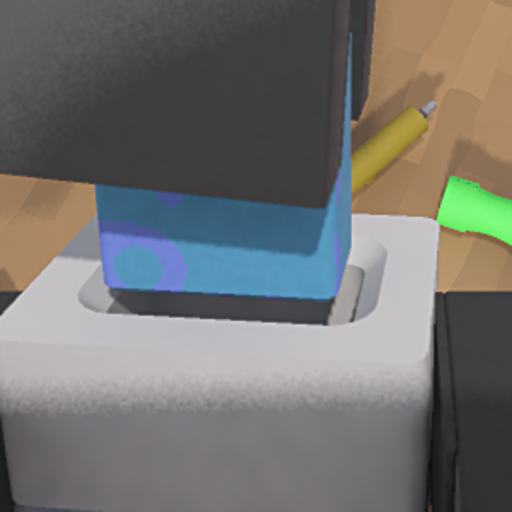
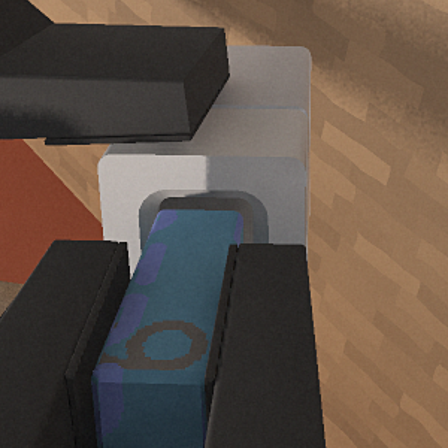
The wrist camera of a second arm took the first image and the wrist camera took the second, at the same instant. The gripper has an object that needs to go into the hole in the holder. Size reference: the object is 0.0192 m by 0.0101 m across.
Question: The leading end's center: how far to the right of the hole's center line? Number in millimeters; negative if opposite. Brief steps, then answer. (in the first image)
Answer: Leading end at (233, 270), hole at (240, 270)
Gap along the axis ≈ 0.2 mm
Pushed straight in, it lands at (233, 271)
Its miss has a component of 6.6 px left
Scale that way ≈ 11.95 px/mm
Offset = 6.6 / 11.95 = 0.6 mm
Final answer: -0.6
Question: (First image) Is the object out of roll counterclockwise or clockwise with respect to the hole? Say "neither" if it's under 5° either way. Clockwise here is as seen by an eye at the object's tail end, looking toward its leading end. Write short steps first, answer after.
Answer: Across its leading end, its midline runs from (132, 264) to (336, 275)
Matched to the hole, that would run from (132, 264) to (336, 275)
So it's rolled about 0°
Final answer: neither
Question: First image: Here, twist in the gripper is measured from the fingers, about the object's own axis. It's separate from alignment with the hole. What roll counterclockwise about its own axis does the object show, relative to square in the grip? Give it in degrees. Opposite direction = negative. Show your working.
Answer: Across its leading end, its midline runs from (132, 264) to (336, 275)
Square in the fingers, that would run from (132, 264) to (336, 275)
So it's rolled about 0°
Final answer: 0
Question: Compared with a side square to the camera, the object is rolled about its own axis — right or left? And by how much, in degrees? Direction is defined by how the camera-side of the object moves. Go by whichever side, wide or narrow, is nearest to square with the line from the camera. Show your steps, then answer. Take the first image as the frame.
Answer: Across its leading end, its midline runs from (132, 264) to (336, 275)
Square to the camera, that would run from (125, 279) to (337, 261)
So it's rolled about 16° left
Final answer: 16° left
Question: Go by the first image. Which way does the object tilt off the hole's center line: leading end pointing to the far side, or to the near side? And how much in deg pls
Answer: 0°
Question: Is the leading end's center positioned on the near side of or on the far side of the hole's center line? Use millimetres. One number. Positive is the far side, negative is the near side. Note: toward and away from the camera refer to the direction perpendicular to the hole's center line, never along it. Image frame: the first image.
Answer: -0.1
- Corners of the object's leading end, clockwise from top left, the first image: (149, 241), (344, 251), (328, 302), (112, 290)
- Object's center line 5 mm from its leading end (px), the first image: (230, 216)
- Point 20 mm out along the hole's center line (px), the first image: (228, 43)
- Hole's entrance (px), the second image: (205, 280)
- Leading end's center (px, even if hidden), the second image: (203, 277)
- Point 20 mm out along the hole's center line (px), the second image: (176, 398)
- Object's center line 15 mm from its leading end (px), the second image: (181, 360)
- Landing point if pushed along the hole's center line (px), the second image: (203, 277)
